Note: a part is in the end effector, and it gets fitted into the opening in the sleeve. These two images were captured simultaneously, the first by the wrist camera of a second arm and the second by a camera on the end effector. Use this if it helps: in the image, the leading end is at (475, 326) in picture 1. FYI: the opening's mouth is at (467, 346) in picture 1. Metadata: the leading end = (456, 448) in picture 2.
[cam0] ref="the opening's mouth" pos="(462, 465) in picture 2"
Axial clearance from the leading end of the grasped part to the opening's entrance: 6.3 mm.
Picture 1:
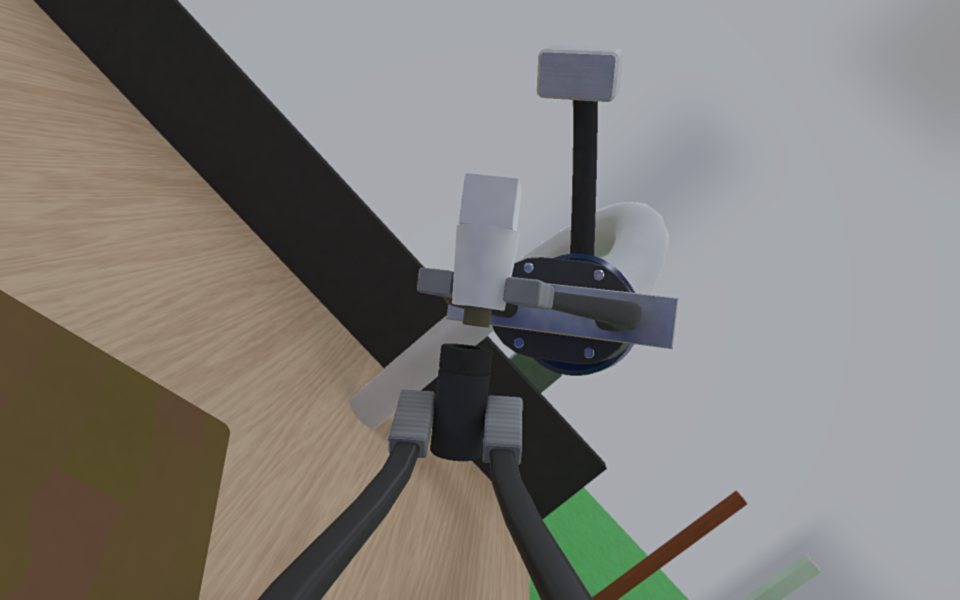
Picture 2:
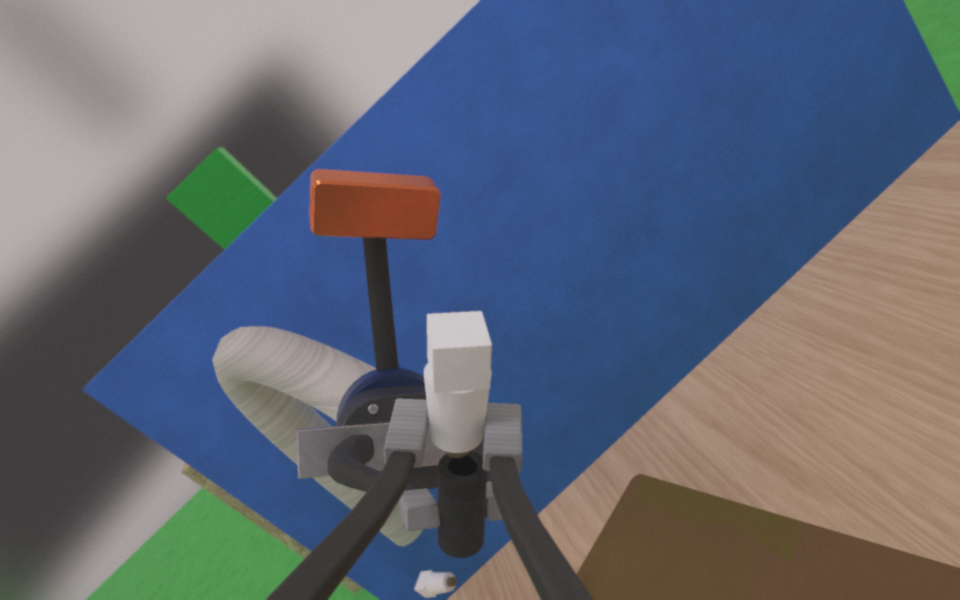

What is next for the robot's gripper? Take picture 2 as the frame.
Swing the part's rear end 3° farther from the camera, pivoting on its leading end. Shift the part 2 mm right. Then slide it straight in.
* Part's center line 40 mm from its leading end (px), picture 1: (493, 189)
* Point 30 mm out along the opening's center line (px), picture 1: (478, 243)
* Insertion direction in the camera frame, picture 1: [-0.11, 0.99, 0.03]
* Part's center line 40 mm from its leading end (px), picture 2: (458, 335)
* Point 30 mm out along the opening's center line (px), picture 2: (464, 381)
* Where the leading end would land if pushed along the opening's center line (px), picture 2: (456, 465)
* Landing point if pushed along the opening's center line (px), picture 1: (473, 347)
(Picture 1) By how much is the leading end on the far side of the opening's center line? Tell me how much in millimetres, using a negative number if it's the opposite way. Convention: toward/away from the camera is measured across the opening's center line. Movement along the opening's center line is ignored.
0
